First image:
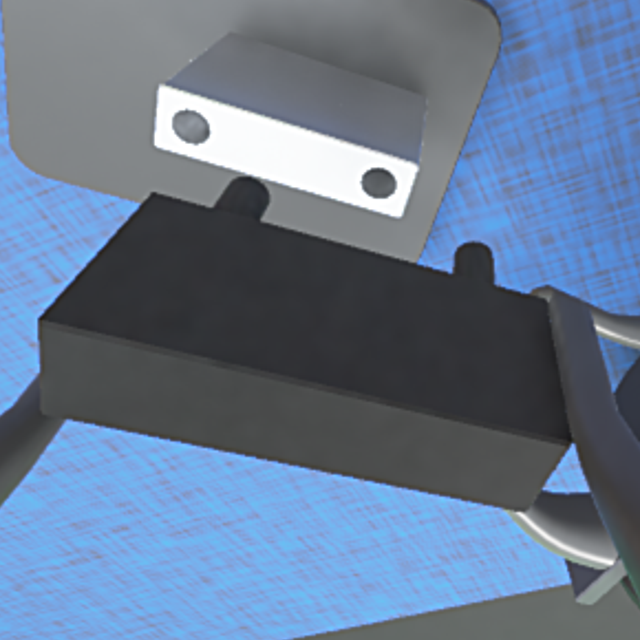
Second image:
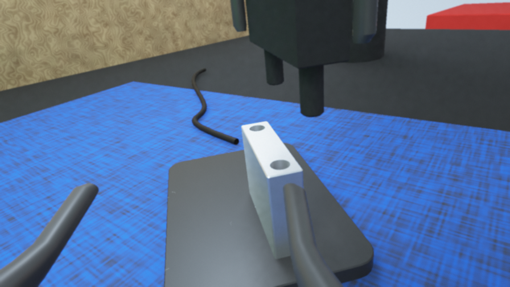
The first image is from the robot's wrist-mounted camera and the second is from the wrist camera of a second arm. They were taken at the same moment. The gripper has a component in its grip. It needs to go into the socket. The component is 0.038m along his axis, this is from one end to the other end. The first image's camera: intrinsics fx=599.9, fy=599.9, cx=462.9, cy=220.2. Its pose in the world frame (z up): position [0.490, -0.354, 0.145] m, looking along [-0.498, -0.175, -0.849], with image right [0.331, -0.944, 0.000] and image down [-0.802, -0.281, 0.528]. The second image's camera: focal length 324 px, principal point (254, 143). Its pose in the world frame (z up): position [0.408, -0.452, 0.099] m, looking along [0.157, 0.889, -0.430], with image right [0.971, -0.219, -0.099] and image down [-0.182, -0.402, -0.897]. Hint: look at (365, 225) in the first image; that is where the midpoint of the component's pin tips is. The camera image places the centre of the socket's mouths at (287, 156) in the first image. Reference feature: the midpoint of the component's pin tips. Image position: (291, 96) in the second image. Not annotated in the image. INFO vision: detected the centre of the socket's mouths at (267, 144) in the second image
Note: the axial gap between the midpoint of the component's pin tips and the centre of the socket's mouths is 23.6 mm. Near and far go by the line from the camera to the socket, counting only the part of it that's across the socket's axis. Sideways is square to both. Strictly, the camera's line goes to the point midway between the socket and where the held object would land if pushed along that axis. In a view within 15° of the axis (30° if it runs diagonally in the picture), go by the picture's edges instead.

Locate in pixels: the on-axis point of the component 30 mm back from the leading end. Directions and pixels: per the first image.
(327, 369)

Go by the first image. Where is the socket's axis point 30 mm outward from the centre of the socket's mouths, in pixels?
(235, 247)

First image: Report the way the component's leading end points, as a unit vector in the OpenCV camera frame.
[0.00, -0.53, 0.85]

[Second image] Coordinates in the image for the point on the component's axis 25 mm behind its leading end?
(286, 12)

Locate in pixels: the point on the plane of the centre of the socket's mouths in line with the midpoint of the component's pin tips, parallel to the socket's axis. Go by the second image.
(294, 160)

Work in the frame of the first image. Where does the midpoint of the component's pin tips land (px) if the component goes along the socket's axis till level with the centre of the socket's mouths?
(382, 158)

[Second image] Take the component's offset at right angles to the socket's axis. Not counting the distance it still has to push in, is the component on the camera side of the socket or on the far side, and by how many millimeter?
On the camera side, 14.9 mm.

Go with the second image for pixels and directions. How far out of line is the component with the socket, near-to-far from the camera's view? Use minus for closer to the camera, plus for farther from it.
-14.9 mm

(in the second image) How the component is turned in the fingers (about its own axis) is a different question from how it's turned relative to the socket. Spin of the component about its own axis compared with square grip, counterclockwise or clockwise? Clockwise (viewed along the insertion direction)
Clockwise
